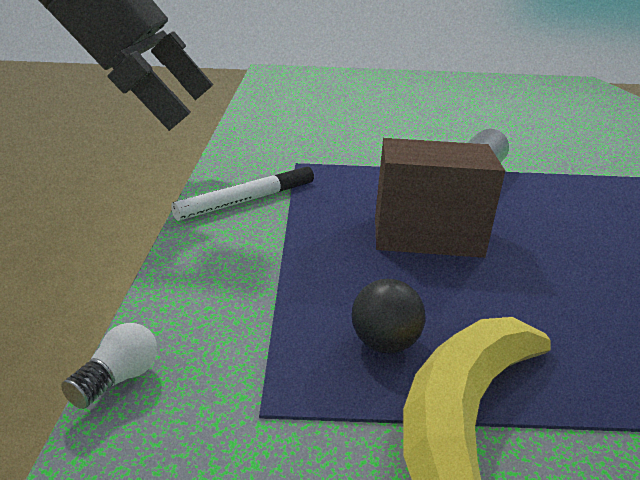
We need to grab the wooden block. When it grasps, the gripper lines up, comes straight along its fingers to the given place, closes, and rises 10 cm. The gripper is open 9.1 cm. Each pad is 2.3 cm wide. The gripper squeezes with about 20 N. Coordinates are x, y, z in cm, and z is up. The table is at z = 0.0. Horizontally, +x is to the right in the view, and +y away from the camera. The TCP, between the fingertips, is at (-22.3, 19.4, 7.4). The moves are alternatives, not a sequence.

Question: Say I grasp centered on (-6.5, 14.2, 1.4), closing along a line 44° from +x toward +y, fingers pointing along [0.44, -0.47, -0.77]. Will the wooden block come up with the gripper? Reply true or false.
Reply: false

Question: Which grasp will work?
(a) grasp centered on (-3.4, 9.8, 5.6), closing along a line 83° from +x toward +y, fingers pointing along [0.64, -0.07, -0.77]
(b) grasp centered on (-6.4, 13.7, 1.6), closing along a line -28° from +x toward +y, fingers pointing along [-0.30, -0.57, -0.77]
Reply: (a)

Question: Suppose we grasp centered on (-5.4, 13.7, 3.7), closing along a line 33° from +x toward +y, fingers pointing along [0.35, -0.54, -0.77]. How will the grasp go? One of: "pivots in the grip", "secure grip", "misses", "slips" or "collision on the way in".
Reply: slips

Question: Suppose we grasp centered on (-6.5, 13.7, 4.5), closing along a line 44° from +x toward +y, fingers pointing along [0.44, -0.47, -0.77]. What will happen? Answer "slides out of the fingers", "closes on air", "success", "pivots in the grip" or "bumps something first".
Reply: slides out of the fingers

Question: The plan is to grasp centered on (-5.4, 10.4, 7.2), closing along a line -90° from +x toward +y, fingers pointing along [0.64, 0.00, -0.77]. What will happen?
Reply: It's held firmly, and lifts cleanly.

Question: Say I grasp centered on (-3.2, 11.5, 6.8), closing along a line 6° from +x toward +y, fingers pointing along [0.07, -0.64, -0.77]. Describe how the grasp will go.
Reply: A finger hits the wooden block on the way in.

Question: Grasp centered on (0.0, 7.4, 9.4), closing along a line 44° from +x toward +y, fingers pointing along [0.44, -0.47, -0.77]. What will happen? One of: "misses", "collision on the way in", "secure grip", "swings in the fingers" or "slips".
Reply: misses

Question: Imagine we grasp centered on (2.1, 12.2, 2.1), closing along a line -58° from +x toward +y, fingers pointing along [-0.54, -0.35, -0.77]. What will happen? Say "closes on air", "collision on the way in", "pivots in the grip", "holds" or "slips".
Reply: collision on the way in

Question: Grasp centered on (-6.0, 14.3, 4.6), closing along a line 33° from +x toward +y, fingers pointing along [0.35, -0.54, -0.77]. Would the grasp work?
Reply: No

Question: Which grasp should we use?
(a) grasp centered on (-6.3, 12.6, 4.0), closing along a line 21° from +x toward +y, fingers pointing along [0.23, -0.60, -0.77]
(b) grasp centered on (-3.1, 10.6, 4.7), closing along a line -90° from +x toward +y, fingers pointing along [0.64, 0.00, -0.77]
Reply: (b)

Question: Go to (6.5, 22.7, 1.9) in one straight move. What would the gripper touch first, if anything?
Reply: The solid steel rod
